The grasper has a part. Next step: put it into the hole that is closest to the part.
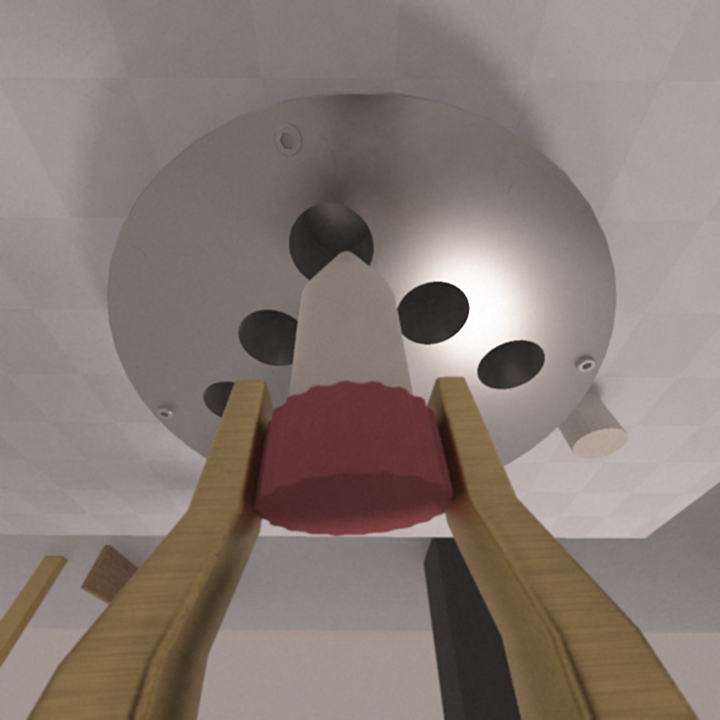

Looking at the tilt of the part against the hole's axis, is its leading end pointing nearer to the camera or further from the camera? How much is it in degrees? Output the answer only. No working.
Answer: Nearer, 9 degrees
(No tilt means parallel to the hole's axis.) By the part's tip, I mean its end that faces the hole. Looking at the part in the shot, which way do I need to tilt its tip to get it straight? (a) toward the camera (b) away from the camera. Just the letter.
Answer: b
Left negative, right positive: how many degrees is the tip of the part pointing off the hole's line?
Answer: -5°
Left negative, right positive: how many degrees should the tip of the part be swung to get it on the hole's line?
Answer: 5°
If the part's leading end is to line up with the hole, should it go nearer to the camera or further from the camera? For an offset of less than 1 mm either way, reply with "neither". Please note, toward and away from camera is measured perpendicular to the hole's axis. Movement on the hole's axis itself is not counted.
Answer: Nearer
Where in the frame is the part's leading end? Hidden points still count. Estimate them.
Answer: x=346, y=260
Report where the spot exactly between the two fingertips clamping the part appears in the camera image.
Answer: x=351, y=399
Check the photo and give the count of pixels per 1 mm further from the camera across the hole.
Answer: 3.2
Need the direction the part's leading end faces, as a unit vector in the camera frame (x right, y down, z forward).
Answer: [-0.05, -0.75, 0.66]
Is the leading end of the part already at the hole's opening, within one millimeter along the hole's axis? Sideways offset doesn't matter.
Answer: Yes
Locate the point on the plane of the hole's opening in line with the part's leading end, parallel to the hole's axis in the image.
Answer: x=346, y=259
